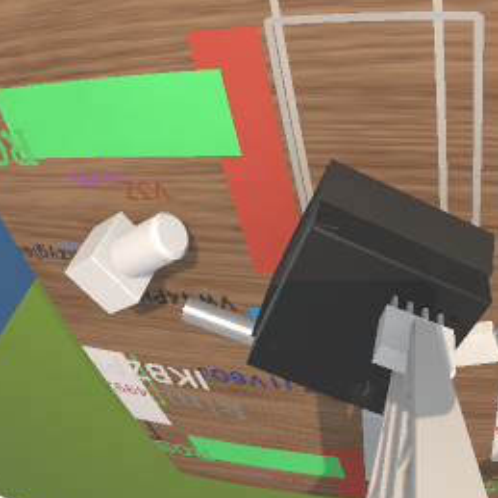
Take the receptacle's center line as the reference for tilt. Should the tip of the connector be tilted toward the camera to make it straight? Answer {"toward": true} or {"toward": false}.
{"toward": true}

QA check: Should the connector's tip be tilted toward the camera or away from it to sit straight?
The tip should be tilted 9° toward the camera.

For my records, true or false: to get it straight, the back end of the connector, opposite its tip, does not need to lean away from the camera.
False

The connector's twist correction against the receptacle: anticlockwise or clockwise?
The twist correction is clockwise.

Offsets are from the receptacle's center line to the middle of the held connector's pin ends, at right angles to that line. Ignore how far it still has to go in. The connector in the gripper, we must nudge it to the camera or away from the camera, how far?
Away from the camera, 2.8 mm.

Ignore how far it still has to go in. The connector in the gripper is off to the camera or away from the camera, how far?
To the camera, 2.8 mm.

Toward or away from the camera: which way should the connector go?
Away from the camera

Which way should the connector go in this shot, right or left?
It should go right.

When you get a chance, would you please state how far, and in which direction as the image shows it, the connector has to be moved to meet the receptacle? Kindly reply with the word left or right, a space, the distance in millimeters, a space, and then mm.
right 4.6 mm
